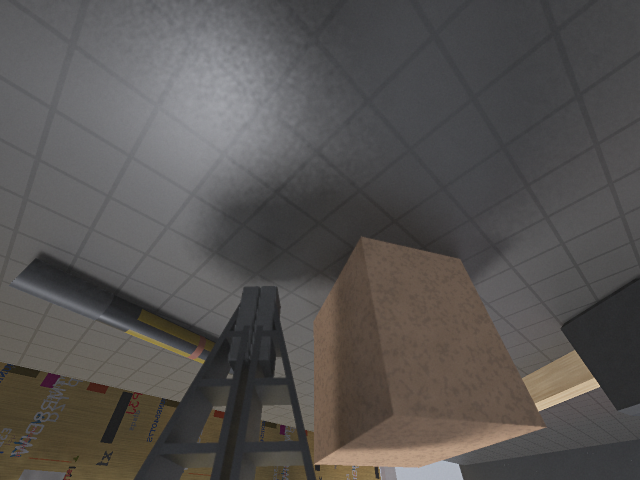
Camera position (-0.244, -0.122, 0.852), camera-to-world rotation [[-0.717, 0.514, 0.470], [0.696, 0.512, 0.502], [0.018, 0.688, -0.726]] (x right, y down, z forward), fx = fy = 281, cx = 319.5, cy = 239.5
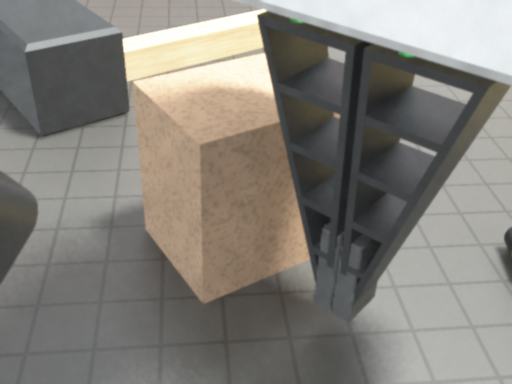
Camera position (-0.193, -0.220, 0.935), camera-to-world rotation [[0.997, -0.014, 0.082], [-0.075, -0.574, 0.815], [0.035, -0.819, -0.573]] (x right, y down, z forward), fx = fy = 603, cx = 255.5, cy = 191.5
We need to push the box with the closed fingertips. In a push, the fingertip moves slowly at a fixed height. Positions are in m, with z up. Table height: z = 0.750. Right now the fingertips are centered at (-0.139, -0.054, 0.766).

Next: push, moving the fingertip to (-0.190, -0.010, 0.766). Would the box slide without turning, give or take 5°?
No.

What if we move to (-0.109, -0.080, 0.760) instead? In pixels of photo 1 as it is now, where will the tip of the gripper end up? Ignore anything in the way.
(191, 292)

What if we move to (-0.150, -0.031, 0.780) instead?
(309, 331)
